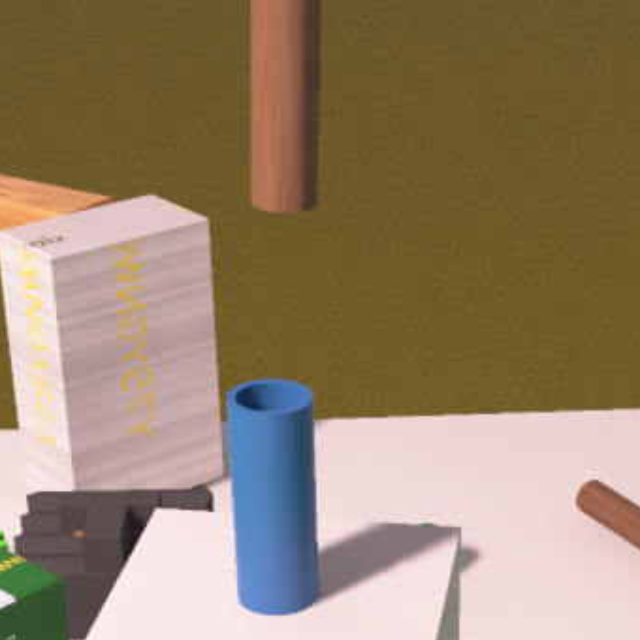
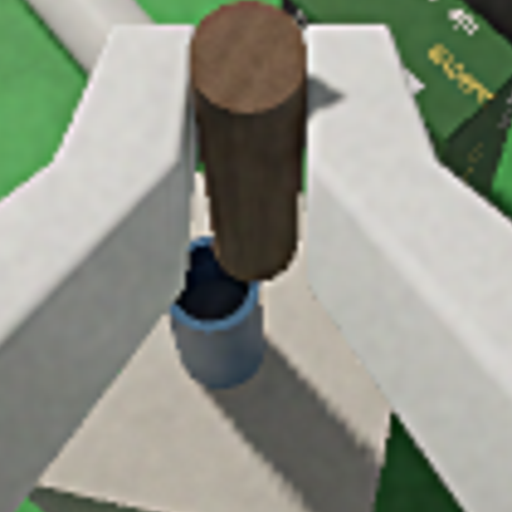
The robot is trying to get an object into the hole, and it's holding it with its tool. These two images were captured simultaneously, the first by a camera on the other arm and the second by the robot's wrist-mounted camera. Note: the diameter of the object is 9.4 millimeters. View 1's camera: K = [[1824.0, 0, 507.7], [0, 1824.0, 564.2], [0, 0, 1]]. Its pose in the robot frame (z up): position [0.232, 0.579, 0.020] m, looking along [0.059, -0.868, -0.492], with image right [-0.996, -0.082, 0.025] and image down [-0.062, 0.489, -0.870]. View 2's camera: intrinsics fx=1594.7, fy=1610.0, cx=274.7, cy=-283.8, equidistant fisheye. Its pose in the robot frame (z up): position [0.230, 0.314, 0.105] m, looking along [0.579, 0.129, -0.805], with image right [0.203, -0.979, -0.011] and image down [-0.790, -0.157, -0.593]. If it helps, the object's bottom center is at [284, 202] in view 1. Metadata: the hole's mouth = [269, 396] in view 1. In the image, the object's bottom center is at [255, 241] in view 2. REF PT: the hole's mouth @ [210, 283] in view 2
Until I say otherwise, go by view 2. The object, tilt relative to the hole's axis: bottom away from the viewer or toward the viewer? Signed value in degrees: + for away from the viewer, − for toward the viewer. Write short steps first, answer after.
Bottom at [255, 241]
50 mm back along its center line: [248, 80]
If it were straight, that would be at [242, 53]
The difference has a component of 26.4 px toward the viewer
At about 11.27 px/mm, that's 26.4 / 11.27 = 2.3 mm
Its top leans asin(2.3 / 50) = 3° that way, so its bottom points away from the viewer
Final answer: 3

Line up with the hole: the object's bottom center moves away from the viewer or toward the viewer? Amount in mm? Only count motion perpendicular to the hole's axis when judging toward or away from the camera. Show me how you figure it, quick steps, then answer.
View 2: bottom at [255, 241], hole at [210, 283]
View 1: bottom at [284, 202], hole at [269, 396]
Let g be the gap along the axis, d the offset away from view 2's camera, and s the offset to the right in view 2
s ≈ 5.9 mm
In view 2 it looks 3.7 mm out along the axis: 0.28 g + 0.96 d - 0.05 s = 3.7
In view 1 it looks 27.6 mm out along the axis: 0.91 g - 0.05 d + 0.41 s = 27.6
Solving: g = 27.5 mm, d = -3.8 mm
Final answer: 3.8 mm away

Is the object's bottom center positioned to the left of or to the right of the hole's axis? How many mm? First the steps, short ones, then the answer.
Bottom at [255, 241], hole at [210, 283]
Gap along the axis ≈ 27.4 mm
Pushed straight in, it lands at [260, 307]
Its miss has a component of 47.0 px to the right
Scale that way ≈ 7.96 px/mm
Offset = 47.0 / 7.96 = 5.9 mm
Final answer: 5.9 mm right
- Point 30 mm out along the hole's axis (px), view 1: [261, 199]
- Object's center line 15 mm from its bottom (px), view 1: [285, 98]
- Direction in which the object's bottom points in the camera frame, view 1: [-0.07, 0.88, 0.48]
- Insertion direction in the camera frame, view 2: [0.01, 0.59, 0.81]
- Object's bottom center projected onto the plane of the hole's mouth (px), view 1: [290, 378]
